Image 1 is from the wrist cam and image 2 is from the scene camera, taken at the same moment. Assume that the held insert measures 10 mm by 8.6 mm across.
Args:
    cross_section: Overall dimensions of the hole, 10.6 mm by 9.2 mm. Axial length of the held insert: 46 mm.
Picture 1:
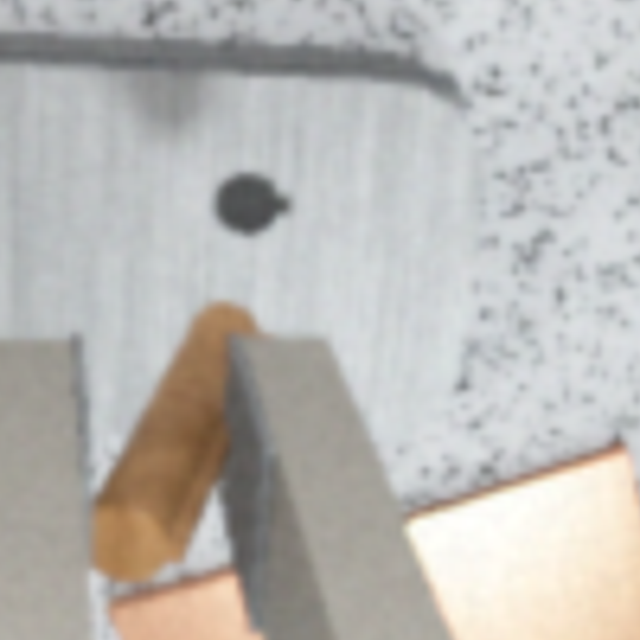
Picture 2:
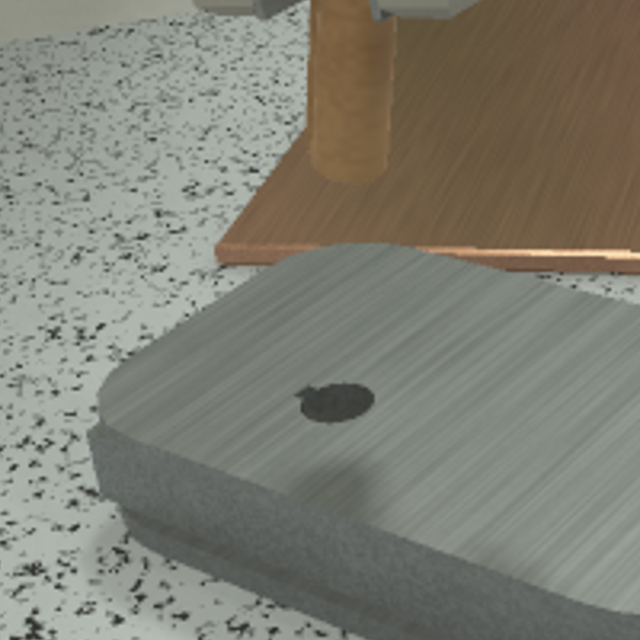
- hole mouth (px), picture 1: x=247, y=204
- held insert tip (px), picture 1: x=226, y=333
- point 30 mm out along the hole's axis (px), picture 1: x=255, y=296
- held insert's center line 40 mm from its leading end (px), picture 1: x=138, y=511
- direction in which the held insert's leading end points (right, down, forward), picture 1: [0.31, -0.30, 0.90]
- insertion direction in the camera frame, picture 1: [0.10, -0.31, 0.95]
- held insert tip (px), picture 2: x=349, y=166
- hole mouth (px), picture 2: x=337, y=402
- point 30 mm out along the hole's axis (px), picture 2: x=302, y=180
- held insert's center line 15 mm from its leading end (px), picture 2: x=355, y=49
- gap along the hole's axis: 30.3 mm
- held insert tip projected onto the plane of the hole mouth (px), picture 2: x=381, y=390
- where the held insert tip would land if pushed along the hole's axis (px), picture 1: x=222, y=236
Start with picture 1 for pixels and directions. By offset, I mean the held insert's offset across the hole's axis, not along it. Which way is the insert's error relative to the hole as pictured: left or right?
Left
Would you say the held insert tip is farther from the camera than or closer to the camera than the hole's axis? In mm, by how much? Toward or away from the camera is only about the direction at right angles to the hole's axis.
farther, 4.5 mm
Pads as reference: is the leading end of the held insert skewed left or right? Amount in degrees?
right, 19 deg
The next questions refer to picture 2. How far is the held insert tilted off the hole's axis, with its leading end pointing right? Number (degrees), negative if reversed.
-9
